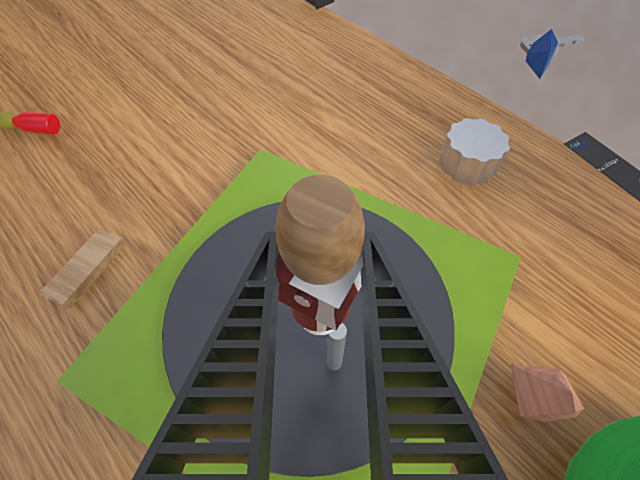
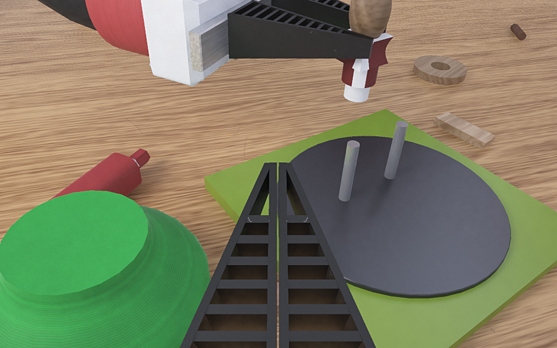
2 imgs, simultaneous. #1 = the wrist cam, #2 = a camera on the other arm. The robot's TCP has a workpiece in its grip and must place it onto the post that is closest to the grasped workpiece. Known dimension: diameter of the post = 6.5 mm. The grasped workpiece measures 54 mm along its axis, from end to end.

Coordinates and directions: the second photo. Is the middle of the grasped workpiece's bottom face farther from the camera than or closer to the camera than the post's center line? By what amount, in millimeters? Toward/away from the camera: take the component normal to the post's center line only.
farther, 6.9 mm
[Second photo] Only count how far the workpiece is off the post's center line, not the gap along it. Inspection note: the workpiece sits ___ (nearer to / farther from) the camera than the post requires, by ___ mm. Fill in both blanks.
Farther from, 6.9 mm
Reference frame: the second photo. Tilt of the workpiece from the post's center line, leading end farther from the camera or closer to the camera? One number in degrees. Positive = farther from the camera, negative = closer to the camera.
0
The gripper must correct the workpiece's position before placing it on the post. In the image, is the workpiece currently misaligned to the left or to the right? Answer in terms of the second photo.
To the left
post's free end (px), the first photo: (337, 330)
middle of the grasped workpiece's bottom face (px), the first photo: (320, 315)
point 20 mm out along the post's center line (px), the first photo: (339, 306)
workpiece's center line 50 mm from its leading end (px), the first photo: (320, 213)
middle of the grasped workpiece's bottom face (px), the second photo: (355, 96)
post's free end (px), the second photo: (353, 143)
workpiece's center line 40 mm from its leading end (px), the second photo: (368, 16)
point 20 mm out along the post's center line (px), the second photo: (359, 110)
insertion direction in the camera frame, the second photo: [-0.04, 0.78, 0.62]
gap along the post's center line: 23.6 mm
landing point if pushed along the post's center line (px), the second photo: (349, 135)
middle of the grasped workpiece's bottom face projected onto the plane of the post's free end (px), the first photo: (320, 342)
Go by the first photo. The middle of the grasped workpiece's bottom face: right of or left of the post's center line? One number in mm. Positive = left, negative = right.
5.8
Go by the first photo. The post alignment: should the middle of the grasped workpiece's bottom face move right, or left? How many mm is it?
right, 5.8 mm
